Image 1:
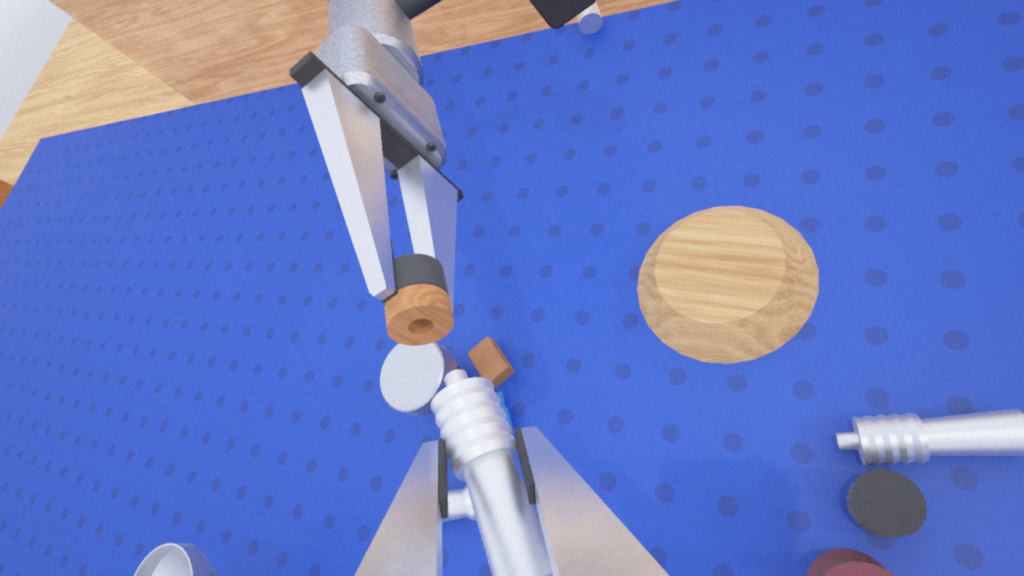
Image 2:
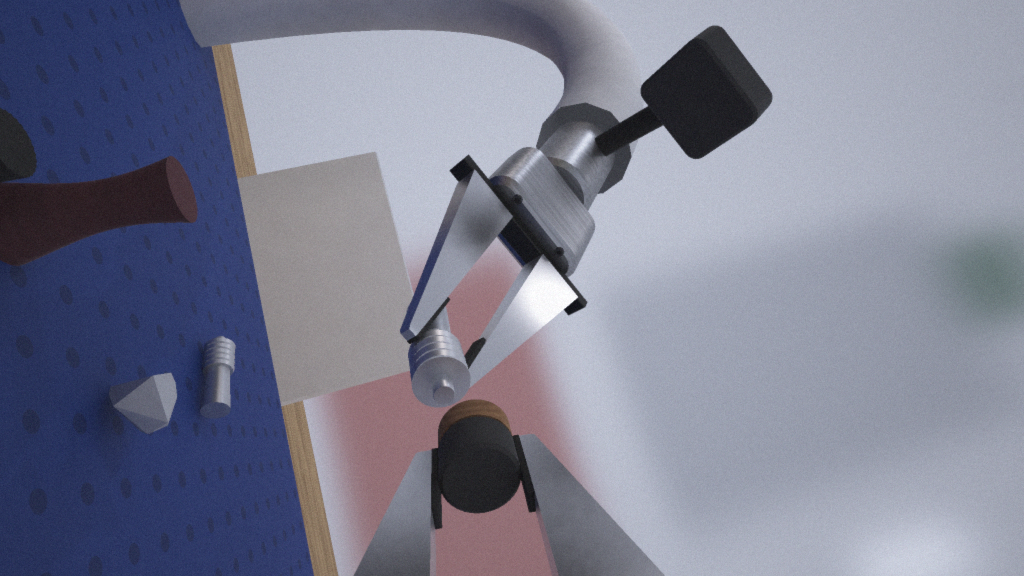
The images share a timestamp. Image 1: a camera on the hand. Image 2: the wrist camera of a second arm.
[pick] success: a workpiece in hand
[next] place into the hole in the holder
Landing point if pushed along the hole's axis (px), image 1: (446, 329)
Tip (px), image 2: (444, 395)
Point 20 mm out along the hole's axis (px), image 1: (429, 378)
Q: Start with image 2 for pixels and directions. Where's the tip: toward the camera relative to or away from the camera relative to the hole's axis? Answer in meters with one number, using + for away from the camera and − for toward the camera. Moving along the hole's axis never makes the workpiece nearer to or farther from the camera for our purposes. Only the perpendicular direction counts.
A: -0.0037
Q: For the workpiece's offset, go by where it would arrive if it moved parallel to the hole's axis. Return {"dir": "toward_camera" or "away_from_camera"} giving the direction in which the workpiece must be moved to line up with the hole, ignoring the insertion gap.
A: {"dir": "away_from_camera"}
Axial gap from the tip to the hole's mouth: 0.0182 m
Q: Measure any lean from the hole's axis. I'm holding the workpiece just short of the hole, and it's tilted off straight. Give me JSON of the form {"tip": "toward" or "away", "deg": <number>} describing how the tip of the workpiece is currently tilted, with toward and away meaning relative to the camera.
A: {"tip": "away", "deg": 6}
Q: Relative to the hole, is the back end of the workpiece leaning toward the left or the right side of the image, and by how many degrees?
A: Toward the left side, 5 degrees
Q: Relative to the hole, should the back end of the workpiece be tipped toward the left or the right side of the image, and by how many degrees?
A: Toward the right side, 5 degrees
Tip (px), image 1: (454, 375)
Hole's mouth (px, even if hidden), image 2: (474, 431)
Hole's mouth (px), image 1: (421, 326)
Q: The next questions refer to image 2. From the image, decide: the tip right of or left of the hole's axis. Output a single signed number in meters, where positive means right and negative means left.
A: -0.0084
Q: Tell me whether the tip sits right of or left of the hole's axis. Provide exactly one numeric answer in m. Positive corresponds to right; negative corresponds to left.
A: -0.0084
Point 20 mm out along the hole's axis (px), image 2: (469, 399)
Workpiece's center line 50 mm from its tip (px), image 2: (429, 328)
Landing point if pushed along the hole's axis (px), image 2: (445, 424)
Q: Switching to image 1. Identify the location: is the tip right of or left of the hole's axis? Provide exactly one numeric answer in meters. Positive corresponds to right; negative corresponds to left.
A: 0.0080
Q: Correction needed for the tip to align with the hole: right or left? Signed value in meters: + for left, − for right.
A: 0.0080
